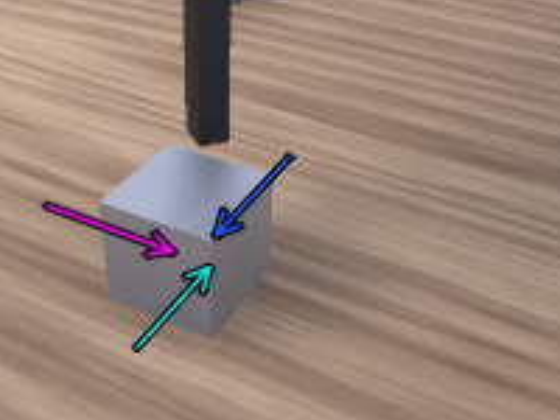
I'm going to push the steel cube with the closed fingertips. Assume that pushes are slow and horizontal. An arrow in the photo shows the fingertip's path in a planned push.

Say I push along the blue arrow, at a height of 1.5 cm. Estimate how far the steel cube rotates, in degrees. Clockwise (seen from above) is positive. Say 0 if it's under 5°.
29
